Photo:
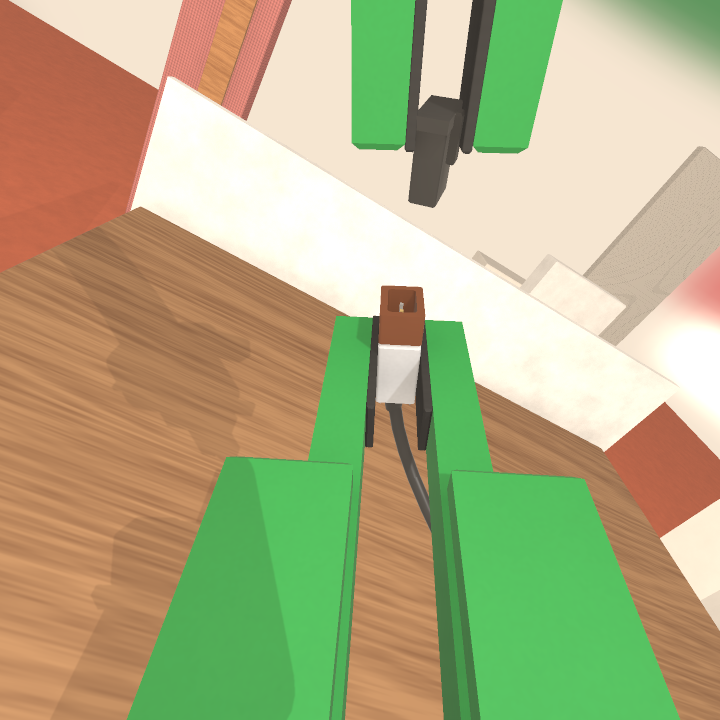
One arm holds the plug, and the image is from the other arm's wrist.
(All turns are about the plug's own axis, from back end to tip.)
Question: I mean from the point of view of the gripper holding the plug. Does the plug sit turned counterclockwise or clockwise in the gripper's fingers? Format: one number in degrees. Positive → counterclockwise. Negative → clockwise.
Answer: -18.4
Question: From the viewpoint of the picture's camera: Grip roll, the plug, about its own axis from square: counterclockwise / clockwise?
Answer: clockwise
